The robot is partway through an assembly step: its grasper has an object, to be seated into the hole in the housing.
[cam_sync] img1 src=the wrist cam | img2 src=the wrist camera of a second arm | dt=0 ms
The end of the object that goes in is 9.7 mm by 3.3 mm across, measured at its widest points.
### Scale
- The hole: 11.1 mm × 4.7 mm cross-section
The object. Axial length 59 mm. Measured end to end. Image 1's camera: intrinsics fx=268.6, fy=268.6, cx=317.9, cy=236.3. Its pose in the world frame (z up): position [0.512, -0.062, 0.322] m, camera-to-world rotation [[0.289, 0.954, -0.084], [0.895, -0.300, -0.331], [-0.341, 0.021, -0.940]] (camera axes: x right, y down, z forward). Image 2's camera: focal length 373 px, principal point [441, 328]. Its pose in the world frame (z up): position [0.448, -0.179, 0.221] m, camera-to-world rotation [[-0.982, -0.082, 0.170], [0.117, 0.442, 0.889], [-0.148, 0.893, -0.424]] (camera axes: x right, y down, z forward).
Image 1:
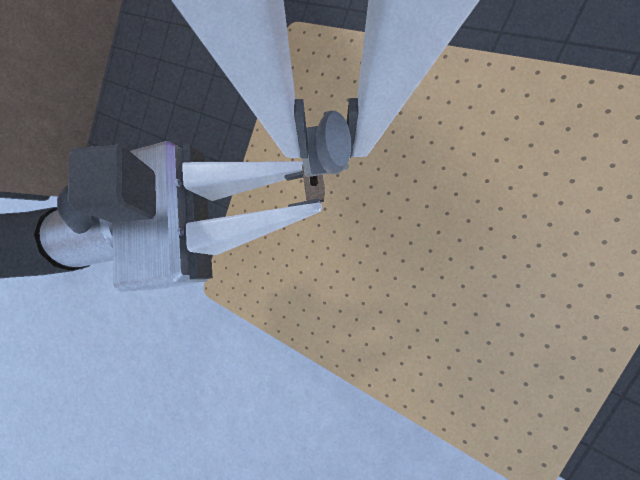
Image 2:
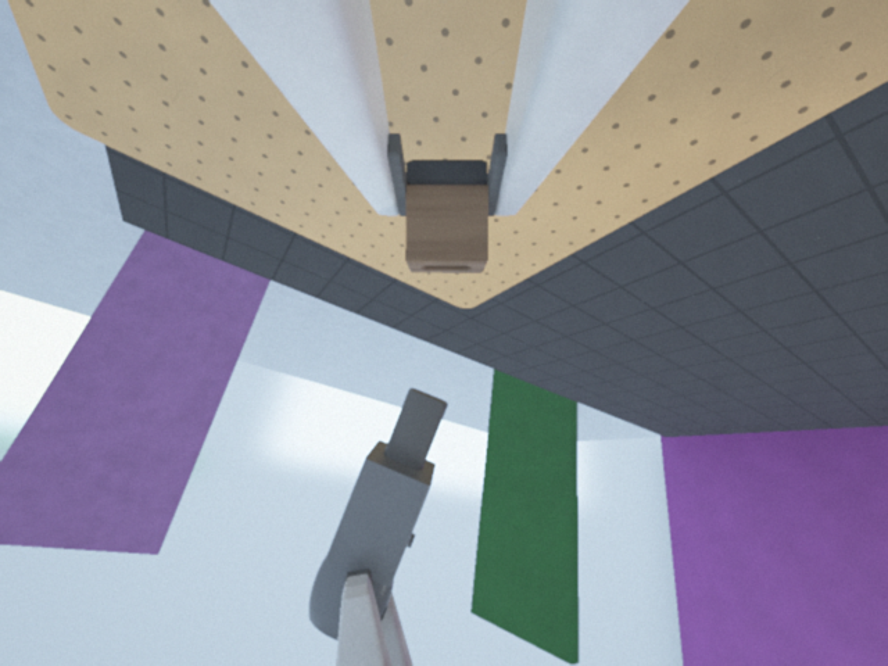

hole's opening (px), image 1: [313, 177]
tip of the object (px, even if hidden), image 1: [313, 160]
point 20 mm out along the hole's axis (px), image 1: [313, 162]
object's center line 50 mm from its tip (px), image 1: [332, 144]
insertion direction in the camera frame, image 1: [-0.01, 0.18, 0.98]
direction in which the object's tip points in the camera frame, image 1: [-0.14, -0.18, 0.97]
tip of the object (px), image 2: [429, 395]
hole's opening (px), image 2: [446, 268]
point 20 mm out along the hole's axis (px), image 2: [446, 353]
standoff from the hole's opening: 29.7 mm
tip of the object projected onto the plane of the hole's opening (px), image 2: [430, 267]
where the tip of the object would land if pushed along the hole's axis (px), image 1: [313, 183]
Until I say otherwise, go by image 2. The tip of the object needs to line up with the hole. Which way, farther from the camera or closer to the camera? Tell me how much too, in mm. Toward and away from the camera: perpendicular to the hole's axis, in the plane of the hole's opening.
farther, 0.4 mm
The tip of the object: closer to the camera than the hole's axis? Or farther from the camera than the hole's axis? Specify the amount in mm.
closer, 0.4 mm
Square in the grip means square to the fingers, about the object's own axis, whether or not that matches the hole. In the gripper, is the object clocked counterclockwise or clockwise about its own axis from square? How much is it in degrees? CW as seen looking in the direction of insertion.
counterclockwise, 8.5 deg
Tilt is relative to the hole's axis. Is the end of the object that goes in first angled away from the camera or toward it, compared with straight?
toward
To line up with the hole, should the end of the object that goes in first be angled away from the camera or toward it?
away
